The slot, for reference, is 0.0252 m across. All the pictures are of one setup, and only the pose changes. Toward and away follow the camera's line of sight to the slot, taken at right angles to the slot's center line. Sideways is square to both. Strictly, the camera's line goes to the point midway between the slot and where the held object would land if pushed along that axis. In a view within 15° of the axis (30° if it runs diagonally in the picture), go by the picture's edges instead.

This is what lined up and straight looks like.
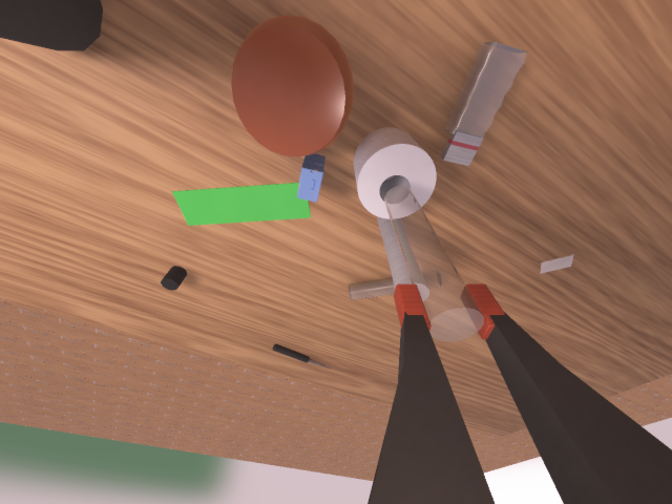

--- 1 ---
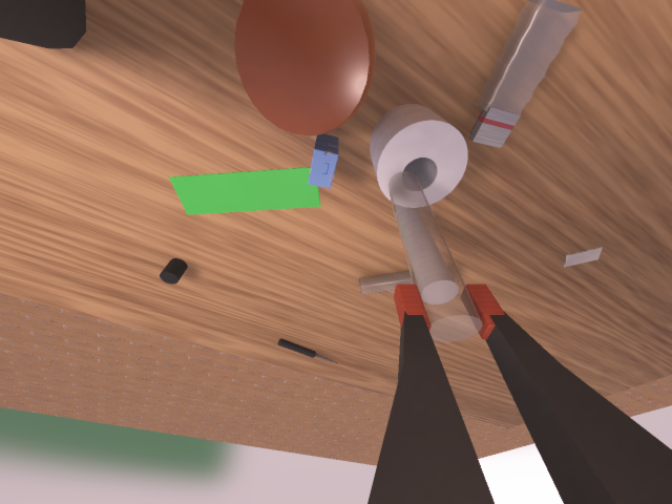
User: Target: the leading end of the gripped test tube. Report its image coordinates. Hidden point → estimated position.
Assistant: (402, 184)
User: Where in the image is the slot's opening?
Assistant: (419, 174)
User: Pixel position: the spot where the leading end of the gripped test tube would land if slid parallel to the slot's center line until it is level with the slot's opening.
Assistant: (402, 183)

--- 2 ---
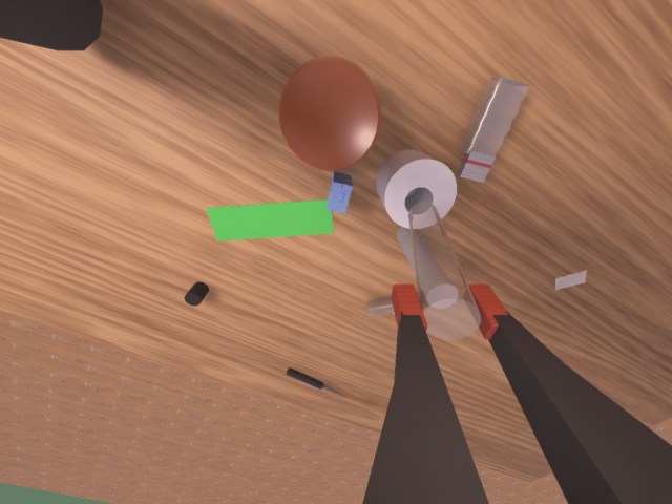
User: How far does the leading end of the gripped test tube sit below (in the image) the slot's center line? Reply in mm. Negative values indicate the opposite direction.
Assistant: +1.0
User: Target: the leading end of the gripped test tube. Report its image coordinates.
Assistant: (422, 214)
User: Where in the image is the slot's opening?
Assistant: (419, 201)
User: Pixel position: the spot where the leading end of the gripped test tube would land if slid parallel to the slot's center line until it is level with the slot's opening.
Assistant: (412, 202)

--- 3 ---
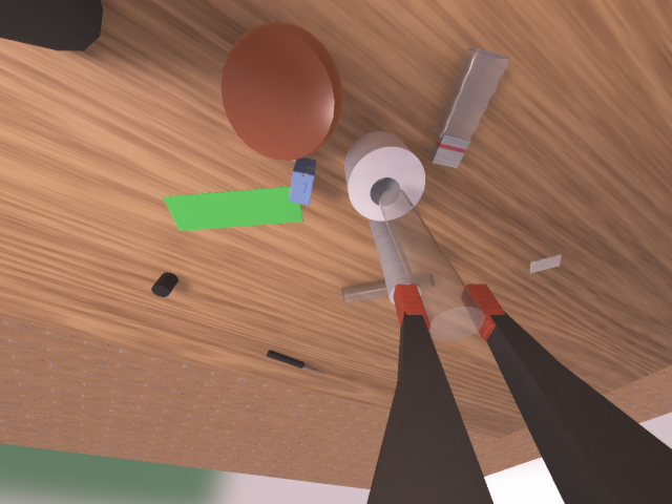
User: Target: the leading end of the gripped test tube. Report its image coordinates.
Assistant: (392, 201)
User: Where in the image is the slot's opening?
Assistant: (385, 192)
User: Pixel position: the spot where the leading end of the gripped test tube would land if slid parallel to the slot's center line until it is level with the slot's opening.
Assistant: (388, 192)

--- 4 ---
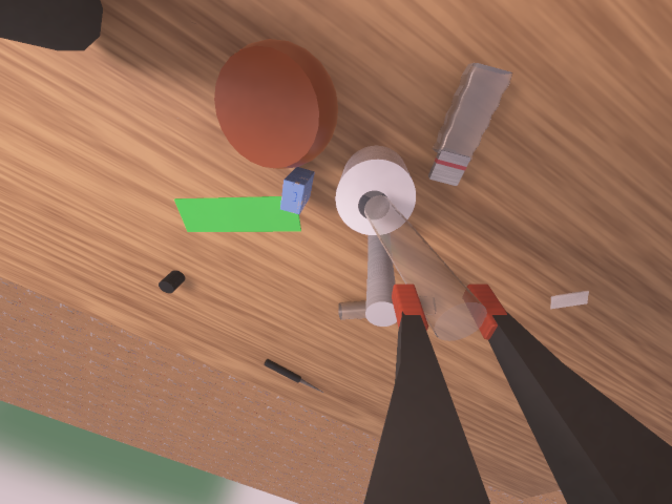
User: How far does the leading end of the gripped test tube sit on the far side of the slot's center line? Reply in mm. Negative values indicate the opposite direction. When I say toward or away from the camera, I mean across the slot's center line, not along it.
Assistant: -0.1
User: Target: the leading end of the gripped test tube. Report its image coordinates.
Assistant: (377, 208)
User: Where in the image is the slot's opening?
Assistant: (373, 205)
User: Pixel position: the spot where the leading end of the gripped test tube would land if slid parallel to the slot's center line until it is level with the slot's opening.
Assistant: (377, 205)

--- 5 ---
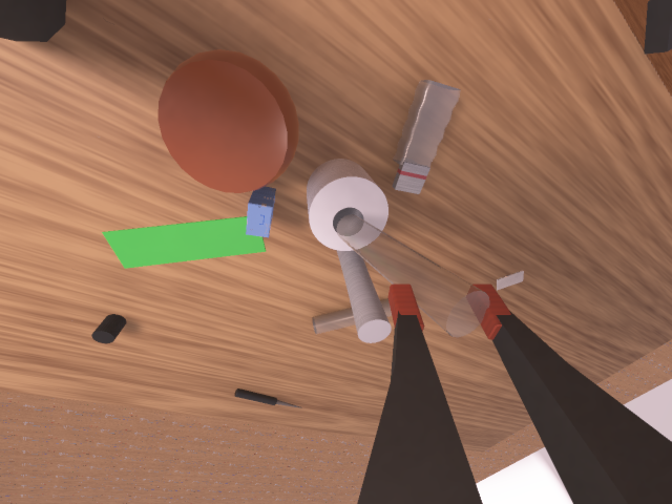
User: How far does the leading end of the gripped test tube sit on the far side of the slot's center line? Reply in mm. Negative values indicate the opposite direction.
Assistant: +3.1
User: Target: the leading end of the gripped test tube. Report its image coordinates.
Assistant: (349, 227)
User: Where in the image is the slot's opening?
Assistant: (348, 222)
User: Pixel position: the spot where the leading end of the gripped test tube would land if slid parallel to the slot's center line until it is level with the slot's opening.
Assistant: (348, 226)

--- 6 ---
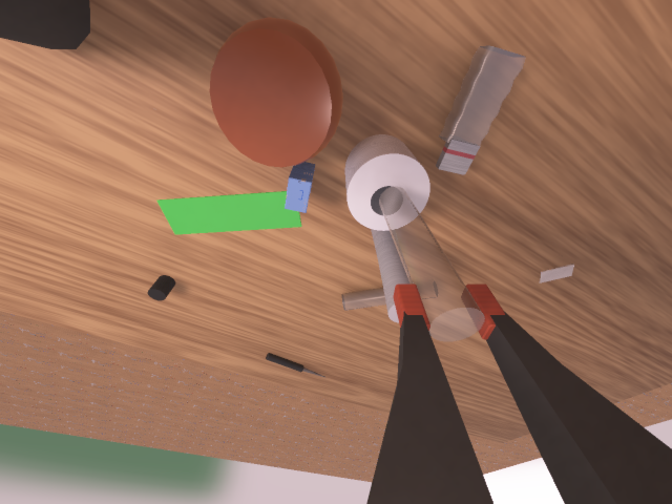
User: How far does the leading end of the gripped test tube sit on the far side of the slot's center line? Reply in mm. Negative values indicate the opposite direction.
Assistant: 0.0
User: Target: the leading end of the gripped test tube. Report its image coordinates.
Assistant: (393, 199)
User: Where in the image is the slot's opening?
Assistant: (386, 201)
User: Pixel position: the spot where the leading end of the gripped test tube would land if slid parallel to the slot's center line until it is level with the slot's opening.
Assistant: (392, 198)
